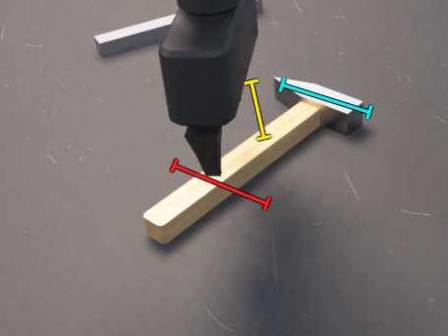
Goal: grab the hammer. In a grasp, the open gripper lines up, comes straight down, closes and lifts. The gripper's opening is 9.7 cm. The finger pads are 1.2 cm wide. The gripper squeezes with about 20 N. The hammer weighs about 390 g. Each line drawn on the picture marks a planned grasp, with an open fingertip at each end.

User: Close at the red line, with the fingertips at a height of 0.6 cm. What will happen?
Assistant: It swings in the fingers, since they grip too far from its center of mass.
